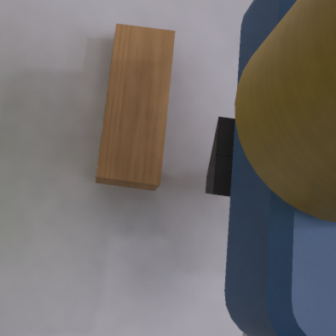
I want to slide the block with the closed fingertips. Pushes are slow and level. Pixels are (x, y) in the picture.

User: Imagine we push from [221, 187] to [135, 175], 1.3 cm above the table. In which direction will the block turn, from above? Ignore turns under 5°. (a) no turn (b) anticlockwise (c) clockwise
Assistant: c
